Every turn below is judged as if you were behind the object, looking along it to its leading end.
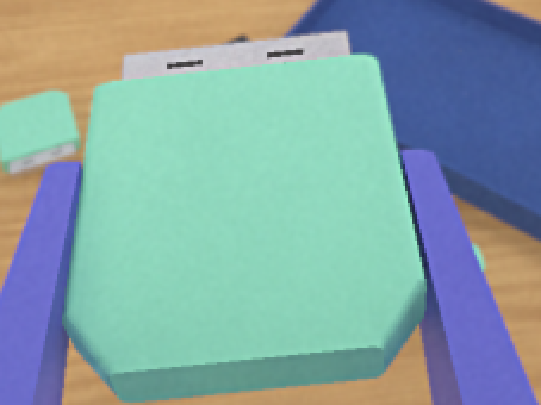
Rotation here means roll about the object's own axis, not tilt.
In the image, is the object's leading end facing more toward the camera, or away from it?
Away
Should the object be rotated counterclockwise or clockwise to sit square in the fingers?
Clockwise
